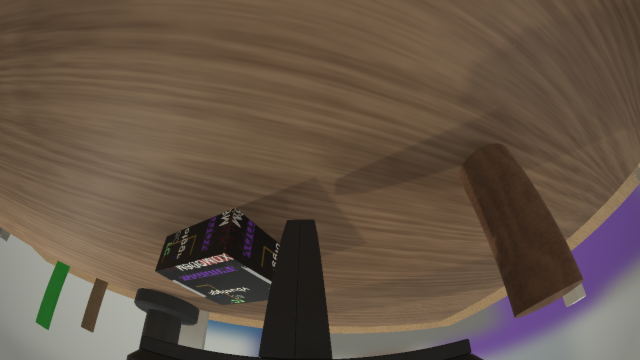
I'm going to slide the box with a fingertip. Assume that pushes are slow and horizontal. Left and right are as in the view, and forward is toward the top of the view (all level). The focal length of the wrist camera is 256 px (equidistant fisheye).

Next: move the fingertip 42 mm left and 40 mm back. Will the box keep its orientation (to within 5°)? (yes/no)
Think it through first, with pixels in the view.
The push goes from [301, 224] to [236, 261].
In the view, it goes mostly left.
The center of mass is at [226, 266].
The push's line passes through the center of mass.
Pushing left, through the center of mass, slides it with almost no turn.
Answer: yes

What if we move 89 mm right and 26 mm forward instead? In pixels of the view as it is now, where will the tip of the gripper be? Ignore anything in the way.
[495, 182]
